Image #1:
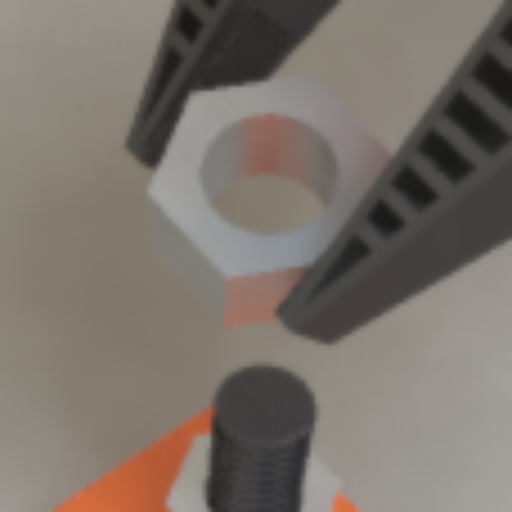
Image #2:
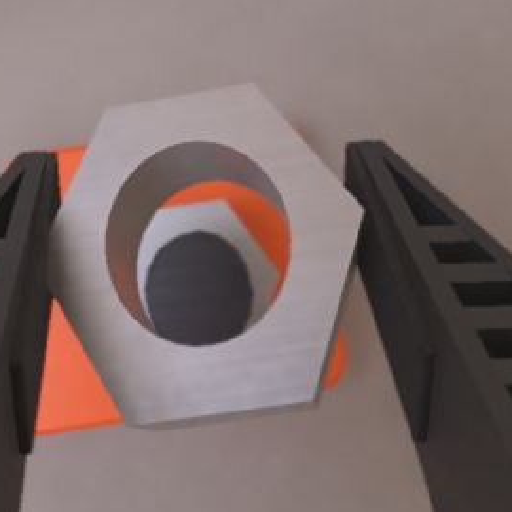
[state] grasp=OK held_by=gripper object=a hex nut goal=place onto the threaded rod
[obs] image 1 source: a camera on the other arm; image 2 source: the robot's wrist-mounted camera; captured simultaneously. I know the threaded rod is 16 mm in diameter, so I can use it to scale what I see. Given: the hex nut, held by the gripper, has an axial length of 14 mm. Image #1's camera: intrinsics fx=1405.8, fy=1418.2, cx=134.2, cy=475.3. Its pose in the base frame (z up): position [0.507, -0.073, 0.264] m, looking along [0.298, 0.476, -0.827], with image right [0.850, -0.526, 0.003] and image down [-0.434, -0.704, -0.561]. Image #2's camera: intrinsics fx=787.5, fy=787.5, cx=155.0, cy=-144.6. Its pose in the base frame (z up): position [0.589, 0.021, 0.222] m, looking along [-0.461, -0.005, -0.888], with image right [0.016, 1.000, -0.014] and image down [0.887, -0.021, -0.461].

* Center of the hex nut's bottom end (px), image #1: x=265, y=231
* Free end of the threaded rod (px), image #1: x=265, y=402
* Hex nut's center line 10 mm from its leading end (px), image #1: x=268, y=189
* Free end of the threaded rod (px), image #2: x=199, y=291
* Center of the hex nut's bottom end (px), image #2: x=217, y=266
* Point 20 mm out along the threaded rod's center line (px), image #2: x=205, y=296
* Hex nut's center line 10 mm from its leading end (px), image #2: x=202, y=245
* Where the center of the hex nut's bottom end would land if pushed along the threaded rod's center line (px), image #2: x=202, y=265
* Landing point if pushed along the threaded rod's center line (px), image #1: x=245, y=409
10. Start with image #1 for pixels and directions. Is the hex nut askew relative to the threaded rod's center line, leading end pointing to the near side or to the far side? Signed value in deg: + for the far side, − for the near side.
15
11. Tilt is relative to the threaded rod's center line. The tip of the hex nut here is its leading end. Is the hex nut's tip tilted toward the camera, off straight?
No.
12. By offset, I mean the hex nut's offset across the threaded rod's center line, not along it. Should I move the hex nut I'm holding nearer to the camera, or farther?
I should move it farther.
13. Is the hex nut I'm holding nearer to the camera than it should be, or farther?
It's nearer than it should be.
